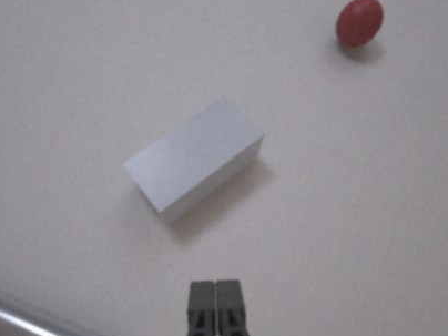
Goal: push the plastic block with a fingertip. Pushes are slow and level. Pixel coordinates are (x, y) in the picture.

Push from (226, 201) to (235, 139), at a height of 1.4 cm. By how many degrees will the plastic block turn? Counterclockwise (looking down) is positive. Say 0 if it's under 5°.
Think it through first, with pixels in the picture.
In the picture, it goes mostly up.
The center of mass is at (196, 160).
The push's line passes right of the center of mass.
Pushing up, right of the center of mass, turns it counterclockwise.
Answer: 25
